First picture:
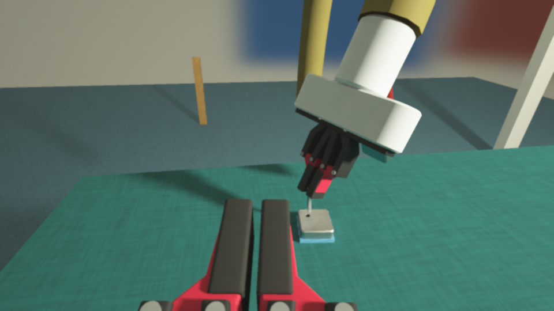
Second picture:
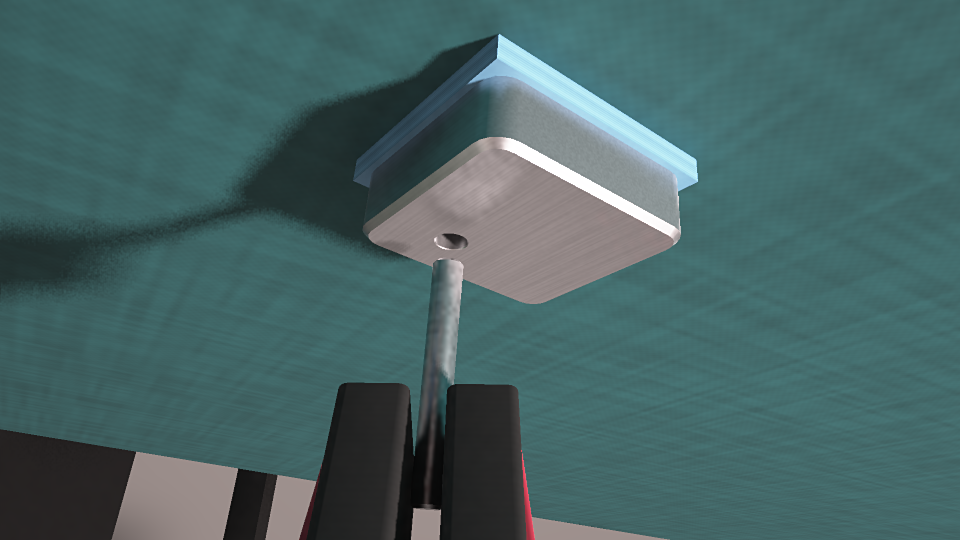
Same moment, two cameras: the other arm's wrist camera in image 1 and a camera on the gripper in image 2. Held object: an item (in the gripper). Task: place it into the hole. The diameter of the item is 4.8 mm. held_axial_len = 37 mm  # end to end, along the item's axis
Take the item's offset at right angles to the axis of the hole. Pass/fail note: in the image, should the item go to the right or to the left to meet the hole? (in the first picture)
To the left
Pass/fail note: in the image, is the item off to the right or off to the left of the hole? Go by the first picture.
Off to the right
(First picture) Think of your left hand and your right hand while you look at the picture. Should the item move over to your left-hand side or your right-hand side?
It should move over to the left-hand side.
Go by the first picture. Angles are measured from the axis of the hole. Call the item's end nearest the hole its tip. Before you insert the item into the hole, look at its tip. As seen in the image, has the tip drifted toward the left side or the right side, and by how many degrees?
The right side, 4 degrees
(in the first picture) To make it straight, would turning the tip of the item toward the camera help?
Yes
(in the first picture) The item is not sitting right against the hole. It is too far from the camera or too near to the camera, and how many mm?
Too far from the camera, by 1.4 mm.
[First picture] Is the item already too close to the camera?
No
